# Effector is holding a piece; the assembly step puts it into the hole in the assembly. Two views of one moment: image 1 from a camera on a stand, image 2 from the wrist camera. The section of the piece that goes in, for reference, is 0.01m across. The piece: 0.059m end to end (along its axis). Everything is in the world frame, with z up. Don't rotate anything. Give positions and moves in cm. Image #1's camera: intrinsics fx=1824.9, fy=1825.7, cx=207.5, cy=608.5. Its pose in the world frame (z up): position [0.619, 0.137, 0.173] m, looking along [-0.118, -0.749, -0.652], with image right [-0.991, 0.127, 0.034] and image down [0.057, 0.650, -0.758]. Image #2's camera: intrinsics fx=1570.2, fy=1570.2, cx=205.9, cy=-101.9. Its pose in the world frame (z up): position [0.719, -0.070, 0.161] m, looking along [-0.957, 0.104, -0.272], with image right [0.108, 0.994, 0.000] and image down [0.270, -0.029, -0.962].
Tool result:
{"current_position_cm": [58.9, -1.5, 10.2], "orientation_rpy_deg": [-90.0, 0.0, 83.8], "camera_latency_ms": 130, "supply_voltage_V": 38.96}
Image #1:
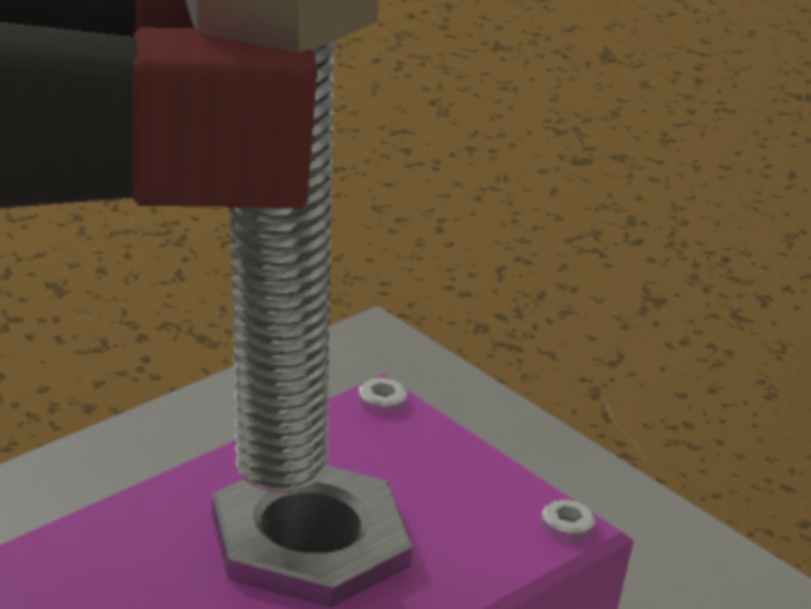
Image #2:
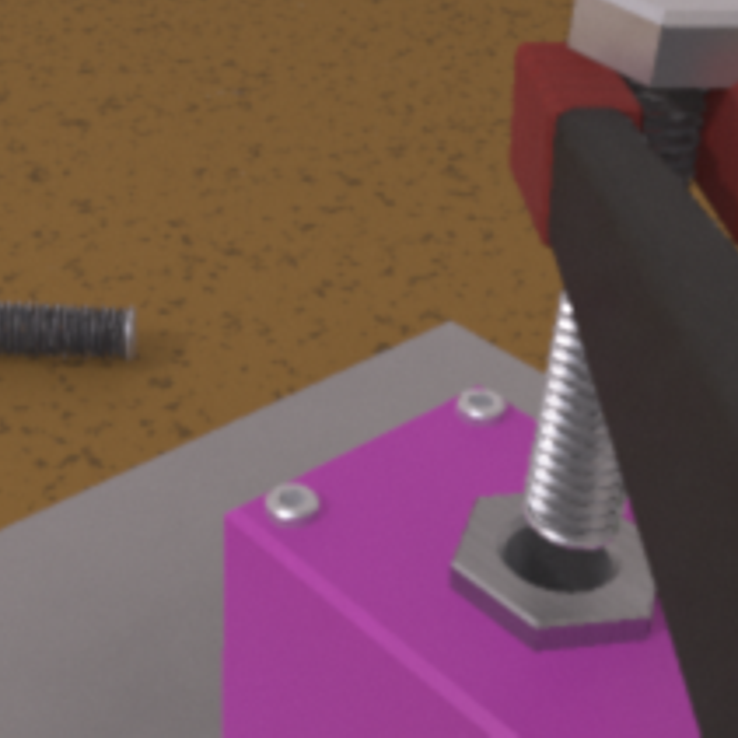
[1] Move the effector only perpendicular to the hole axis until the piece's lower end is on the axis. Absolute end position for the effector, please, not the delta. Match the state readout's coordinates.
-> [58.5, -1.5, 10.2]
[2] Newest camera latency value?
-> 130 ms
